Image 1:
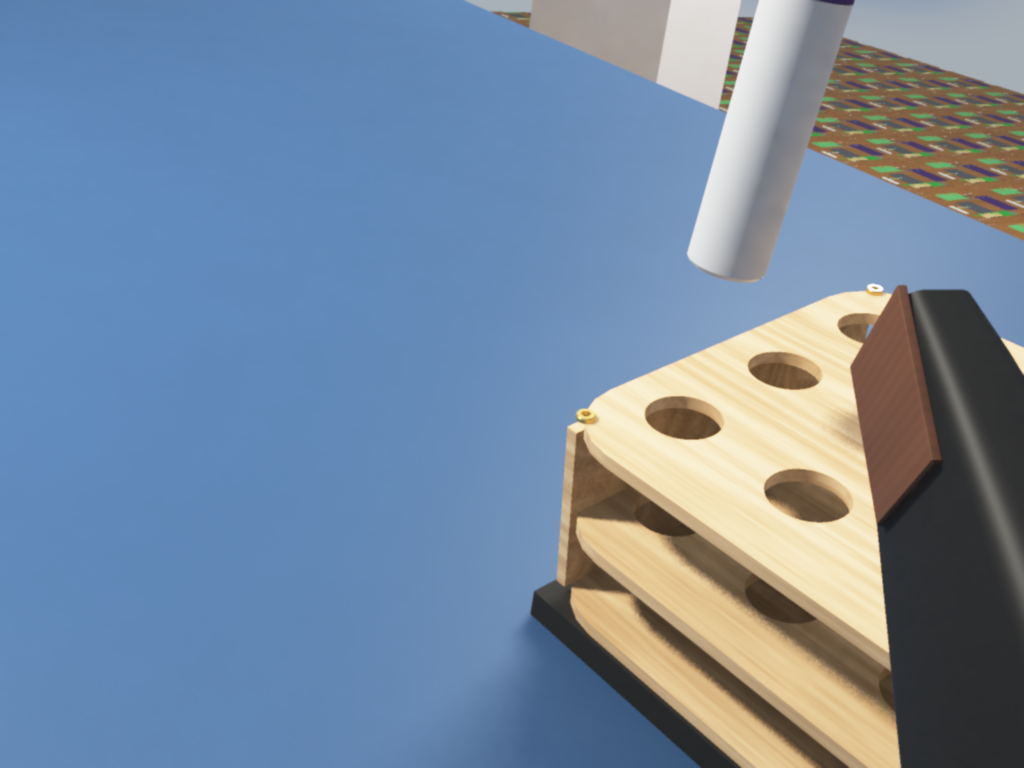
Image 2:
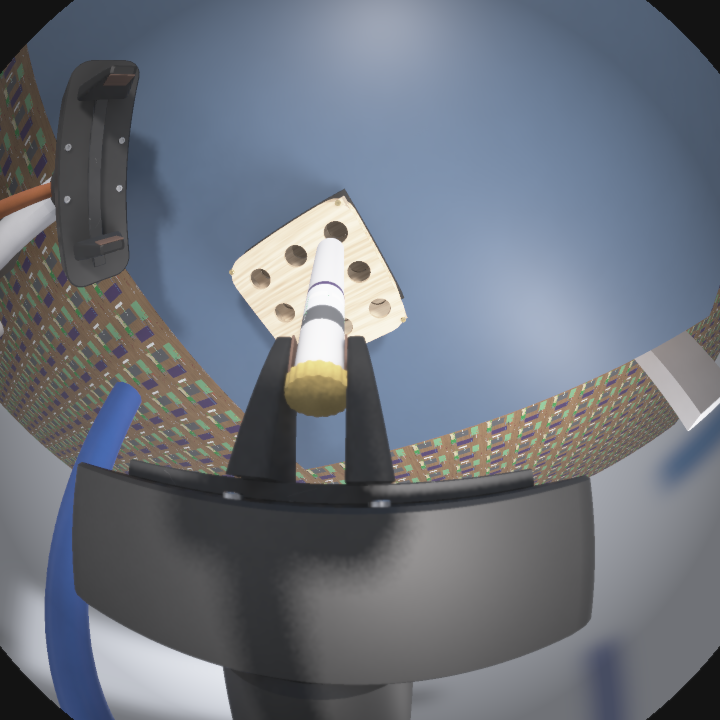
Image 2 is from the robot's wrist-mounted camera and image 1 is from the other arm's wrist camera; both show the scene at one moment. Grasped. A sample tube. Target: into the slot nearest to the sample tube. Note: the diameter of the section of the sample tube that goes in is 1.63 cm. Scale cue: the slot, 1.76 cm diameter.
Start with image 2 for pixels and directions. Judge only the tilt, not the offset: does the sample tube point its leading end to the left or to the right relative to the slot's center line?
left
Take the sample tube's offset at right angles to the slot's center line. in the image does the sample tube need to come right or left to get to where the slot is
right
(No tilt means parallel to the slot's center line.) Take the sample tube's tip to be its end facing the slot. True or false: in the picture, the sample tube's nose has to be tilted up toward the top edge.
False
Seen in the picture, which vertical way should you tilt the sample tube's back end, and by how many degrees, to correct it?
Up, 9.5°
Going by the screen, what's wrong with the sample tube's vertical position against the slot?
It's low
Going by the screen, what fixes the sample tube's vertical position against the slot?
Bring it higher
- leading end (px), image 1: (725, 267)
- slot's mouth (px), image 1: (684, 417)
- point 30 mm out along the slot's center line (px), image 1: (700, 296)
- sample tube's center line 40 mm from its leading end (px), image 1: (785, 70)
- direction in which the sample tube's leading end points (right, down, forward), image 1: [-0.19, 0.86, 0.47]
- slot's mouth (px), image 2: (335, 232)
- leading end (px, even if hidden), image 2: (330, 249)
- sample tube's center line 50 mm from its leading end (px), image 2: (326, 292)
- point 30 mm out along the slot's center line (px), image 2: (332, 241)
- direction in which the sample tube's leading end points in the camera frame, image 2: [-0.05, -0.70, 0.71]
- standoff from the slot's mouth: 37 mm
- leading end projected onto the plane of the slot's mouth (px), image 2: (334, 238)
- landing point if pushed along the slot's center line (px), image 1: (703, 417)
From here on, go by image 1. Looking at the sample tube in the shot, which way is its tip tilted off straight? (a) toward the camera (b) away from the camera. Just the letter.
a
